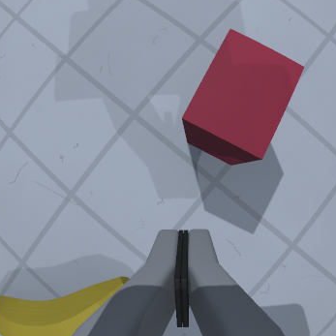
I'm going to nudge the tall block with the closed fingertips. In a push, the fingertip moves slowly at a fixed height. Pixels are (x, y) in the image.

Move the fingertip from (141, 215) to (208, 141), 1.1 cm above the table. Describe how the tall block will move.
It slides along with almost no turn.
